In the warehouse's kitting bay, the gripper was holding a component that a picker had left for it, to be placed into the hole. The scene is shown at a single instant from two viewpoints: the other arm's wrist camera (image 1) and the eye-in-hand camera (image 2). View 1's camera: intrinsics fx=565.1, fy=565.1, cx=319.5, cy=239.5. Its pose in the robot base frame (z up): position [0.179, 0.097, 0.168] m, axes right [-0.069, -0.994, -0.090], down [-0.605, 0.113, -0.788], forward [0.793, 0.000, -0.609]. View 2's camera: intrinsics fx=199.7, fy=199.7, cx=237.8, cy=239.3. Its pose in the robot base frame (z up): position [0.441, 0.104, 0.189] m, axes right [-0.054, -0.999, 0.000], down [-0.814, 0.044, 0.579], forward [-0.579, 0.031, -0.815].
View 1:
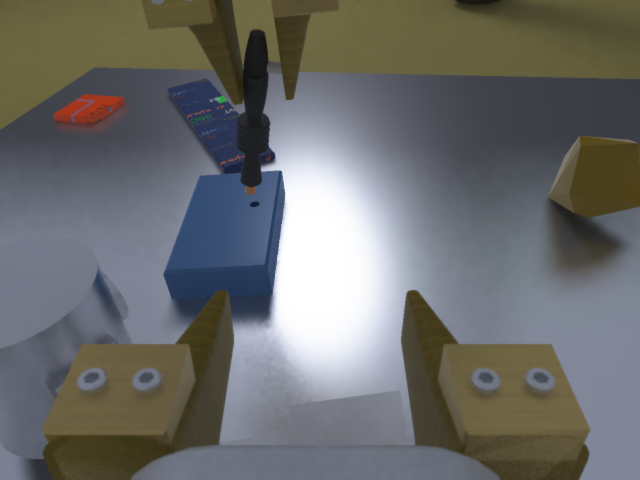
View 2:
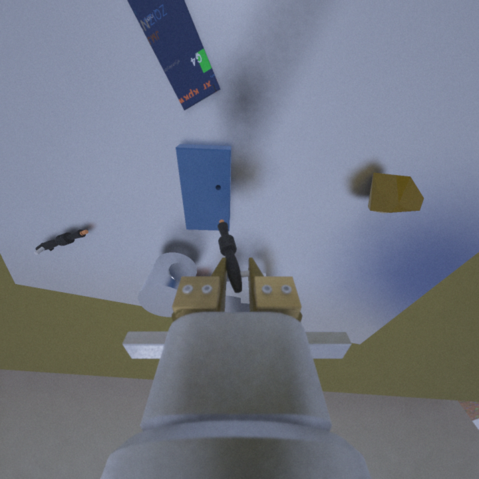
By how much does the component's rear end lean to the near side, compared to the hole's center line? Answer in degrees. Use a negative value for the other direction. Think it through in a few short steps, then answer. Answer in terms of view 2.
Tip at x=221, y=221
50 mm back along its center line: x=233, y=271
If it were straight, that would be at x=215, y=265
The difference has a component of 5.8 px to the far side
At about 1.25 px/mm, that's 5.8 / 1.25 = 4.6 mm
Its rear end leans asin(4.6 / 50) = 5° that way, so its tip points to the near side
Answer: -5
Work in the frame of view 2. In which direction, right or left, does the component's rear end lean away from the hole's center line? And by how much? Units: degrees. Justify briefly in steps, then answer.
Tip at x=221, y=221
50 mm back along its center line: x=233, y=271
If it were straight, that would be at x=215, y=265
The difference has a component of 19.4 px right
At about 1.69 px/mm, that's 19.4 / 1.69 = 11.5 mm
Its rear end leans asin(11.5 / 50) = 13° that way, so its tip points left
Answer: right, 13 deg
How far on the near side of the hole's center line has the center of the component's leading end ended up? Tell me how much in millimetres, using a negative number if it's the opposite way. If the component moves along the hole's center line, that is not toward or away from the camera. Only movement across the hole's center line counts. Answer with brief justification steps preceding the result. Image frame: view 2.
View 2: tip at x=221, y=221, hole at x=218, y=187
View 1: tip at x=250, y=191, hole at x=254, y=204
Let g be the gap along the axis, d the offset away from view 2's camera, and s the offset to the right in view 2
s ≈ 7.2 mm
In view 2 it looks 24.3 mm out along the axis: 0.37 g + 0.93 d - 0.05 s = 24.3
In view 1 it looks 5.0 mm out along the axis: 0.84 g - 0.5 d - 0.21 s = 5.0
Solving: g = 19.0 mm, d = 18.9 mm
Answer: -18.9
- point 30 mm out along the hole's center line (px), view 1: x=242, y=141
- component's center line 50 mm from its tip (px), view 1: x=255, y=73
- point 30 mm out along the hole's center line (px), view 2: x=214, y=203
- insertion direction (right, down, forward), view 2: [0.00, -0.58, 0.82]
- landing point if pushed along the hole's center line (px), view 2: x=223, y=210
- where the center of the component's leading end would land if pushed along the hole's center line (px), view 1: x=258, y=231
